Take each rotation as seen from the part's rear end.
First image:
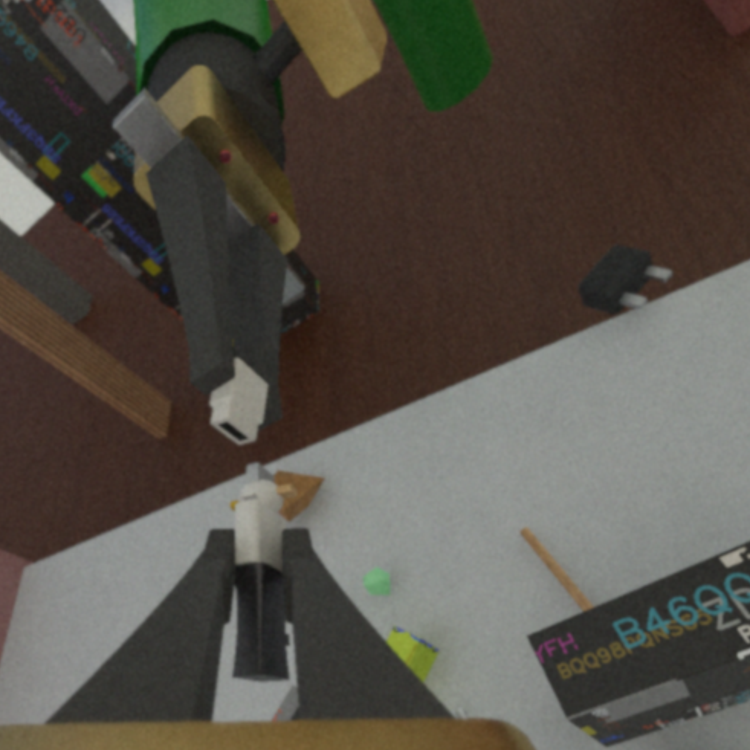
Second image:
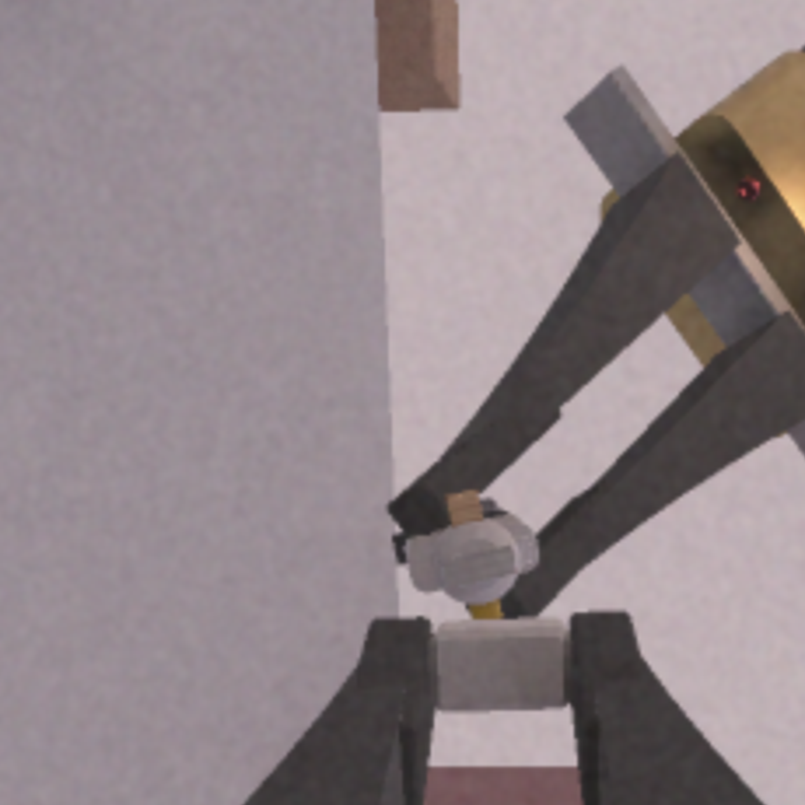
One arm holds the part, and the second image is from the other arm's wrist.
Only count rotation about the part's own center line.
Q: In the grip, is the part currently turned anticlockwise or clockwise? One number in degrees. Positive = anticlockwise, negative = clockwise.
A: 27
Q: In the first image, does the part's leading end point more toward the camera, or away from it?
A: Away
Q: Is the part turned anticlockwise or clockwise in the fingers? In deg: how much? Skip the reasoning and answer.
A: Anticlockwise, 27 degrees
